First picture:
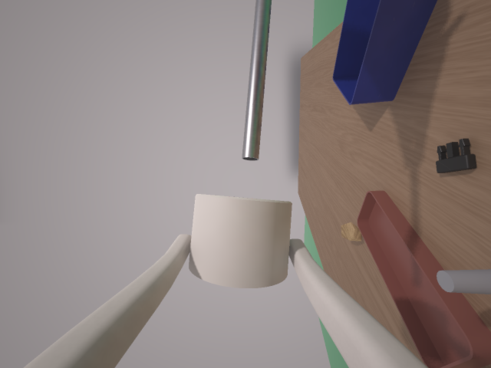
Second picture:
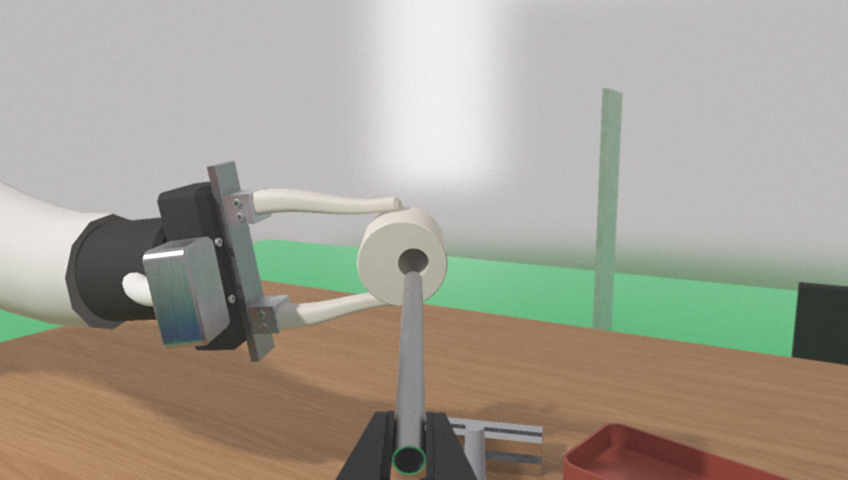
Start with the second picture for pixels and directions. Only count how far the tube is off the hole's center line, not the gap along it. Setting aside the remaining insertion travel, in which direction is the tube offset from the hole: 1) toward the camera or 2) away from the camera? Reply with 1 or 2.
2
